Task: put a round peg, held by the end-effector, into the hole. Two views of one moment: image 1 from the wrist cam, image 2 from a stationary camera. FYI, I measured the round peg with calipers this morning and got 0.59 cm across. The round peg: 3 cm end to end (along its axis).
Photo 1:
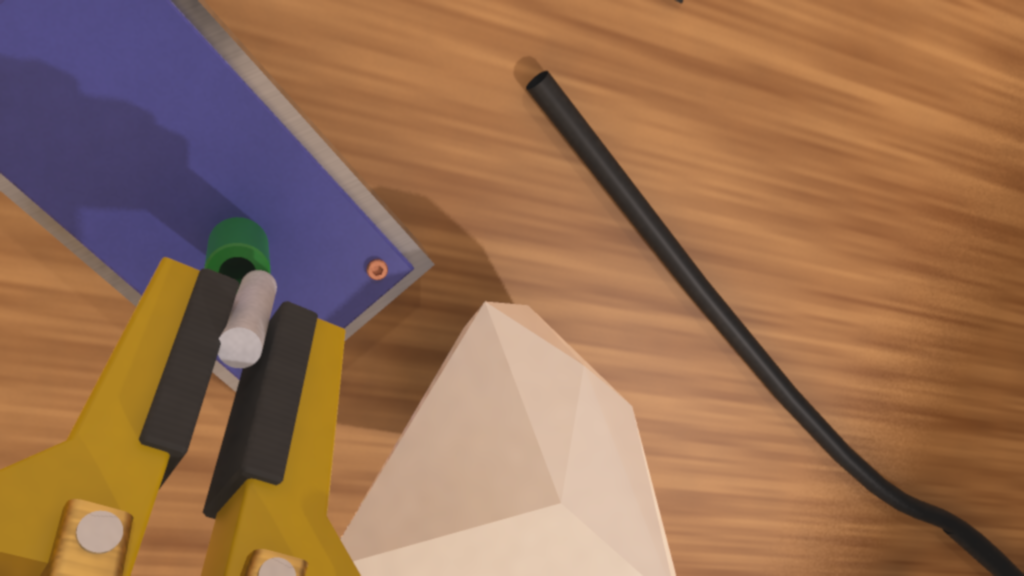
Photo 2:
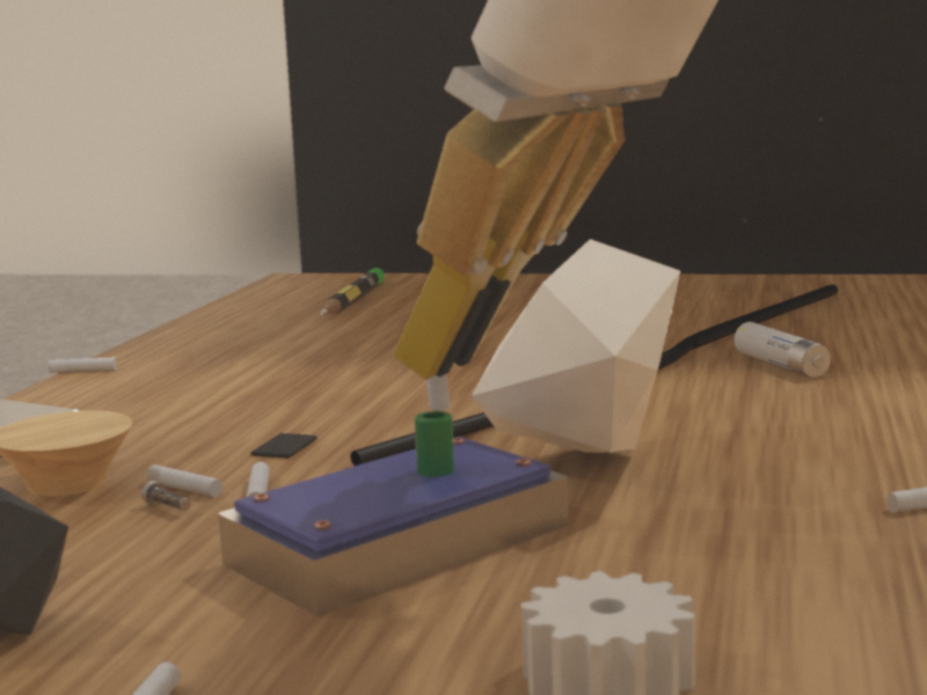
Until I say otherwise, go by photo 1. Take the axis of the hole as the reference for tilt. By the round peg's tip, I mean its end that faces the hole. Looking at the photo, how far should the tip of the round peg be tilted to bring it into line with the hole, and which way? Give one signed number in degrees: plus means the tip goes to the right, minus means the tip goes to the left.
-6°
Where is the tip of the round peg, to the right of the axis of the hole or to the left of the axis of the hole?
Right
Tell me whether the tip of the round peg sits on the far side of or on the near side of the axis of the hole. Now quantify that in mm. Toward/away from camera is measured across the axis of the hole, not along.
2 mm to the far side
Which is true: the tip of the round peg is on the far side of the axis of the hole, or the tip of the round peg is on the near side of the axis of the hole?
Far side
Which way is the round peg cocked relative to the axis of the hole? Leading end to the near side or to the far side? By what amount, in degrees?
4 degrees to the far side
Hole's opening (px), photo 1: [237, 274]
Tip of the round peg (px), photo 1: [258, 287]
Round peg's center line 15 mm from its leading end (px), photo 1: [250, 314]
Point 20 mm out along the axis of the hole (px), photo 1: [236, 318]
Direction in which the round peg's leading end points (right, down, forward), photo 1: [-0.20, -0.27, 0.94]
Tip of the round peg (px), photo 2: [440, 407]
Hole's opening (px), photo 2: [433, 415]
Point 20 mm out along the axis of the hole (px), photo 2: [429, 347]
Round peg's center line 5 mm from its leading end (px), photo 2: [438, 390]
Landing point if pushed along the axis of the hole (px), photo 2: [440, 412]
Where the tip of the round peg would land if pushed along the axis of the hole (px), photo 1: [258, 283]
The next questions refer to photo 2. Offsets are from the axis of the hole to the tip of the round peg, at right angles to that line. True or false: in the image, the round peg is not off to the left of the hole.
True
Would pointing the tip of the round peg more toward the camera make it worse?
No
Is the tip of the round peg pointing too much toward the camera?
No
